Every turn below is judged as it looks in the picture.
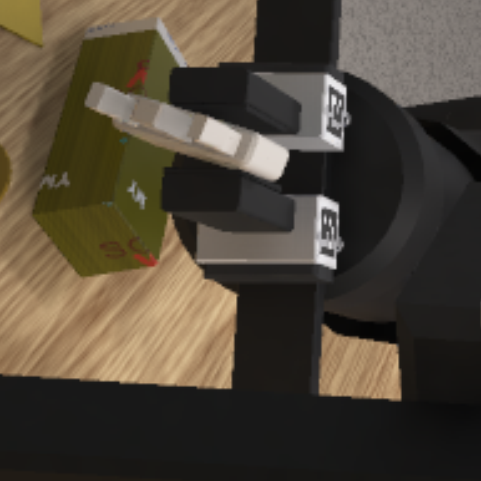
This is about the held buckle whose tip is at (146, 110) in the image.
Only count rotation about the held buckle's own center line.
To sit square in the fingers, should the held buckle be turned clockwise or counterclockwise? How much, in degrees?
17.3° counterclockwise
